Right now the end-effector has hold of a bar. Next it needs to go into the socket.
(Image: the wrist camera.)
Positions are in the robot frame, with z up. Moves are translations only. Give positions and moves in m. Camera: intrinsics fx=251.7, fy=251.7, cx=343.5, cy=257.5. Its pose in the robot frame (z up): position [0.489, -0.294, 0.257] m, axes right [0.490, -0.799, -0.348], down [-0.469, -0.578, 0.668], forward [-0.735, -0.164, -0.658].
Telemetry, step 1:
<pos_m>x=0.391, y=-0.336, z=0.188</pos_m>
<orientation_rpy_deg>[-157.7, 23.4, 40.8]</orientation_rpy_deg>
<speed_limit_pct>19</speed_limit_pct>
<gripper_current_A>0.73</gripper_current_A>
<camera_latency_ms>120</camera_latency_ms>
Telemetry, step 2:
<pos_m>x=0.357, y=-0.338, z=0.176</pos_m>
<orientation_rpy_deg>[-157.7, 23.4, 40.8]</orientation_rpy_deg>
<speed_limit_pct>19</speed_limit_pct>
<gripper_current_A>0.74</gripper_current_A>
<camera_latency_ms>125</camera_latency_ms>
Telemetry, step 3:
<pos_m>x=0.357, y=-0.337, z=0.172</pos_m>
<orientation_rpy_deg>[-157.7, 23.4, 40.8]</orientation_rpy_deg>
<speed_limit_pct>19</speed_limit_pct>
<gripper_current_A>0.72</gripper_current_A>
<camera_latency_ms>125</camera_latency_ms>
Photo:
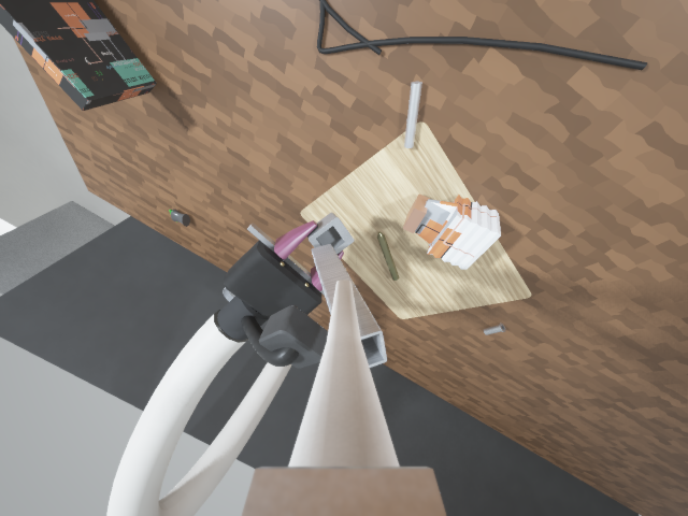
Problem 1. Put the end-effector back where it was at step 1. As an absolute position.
x=0.391, y=-0.336, z=0.188
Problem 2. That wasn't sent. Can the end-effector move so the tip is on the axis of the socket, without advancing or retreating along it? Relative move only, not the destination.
x=0.011, y=-0.001, z=-0.009
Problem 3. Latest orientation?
[-157.7, 23.4, 40.8]
